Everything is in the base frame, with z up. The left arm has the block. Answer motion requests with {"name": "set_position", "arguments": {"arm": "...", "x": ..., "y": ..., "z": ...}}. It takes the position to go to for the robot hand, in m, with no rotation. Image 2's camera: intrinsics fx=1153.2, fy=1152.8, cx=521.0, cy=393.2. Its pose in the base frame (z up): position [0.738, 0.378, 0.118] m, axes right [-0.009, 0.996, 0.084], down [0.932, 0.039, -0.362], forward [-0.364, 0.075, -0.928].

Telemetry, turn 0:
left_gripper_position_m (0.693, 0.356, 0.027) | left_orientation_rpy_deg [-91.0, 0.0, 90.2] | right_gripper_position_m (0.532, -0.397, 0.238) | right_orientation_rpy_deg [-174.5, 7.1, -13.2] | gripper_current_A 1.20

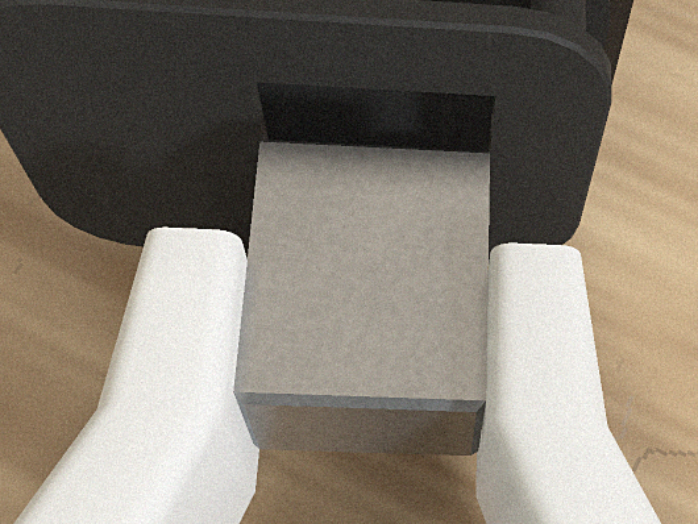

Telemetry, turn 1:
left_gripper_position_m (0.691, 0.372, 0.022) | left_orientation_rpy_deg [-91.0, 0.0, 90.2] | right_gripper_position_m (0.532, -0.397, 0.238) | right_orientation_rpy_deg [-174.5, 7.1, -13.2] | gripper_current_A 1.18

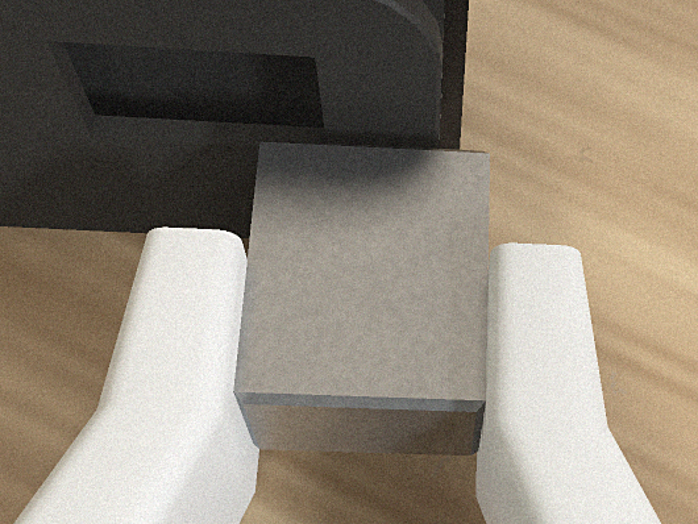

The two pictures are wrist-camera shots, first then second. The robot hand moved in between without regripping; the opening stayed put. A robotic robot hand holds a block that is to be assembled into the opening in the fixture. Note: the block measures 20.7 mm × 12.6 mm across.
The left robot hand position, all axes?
(0.691, 0.372, 0.022)
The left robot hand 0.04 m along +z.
{"name": "set_position", "arguments": {"arm": "left", "x": 0.691, "y": 0.372, "z": 0.062}}
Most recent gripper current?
1.18 A
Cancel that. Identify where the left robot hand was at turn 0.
(0.693, 0.356, 0.027)
